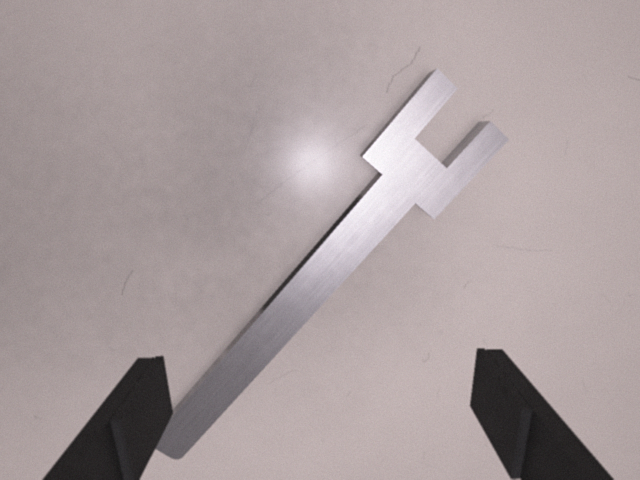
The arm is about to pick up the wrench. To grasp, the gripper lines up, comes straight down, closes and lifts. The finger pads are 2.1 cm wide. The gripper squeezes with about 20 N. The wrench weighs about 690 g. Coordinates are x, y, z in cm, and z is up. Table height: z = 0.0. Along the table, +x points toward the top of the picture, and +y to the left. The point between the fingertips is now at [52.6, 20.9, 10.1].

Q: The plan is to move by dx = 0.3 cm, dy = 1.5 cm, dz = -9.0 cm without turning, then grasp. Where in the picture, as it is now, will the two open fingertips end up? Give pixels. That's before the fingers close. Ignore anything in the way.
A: [205, 266] and [374, 262]

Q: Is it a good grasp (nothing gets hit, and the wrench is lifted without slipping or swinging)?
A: No.

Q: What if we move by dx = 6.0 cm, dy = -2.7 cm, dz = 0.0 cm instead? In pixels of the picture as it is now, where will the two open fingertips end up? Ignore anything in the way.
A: [246, 182] and [606, 175]

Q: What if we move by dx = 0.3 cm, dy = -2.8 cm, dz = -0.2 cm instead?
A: [262, 372] and [560, 365]
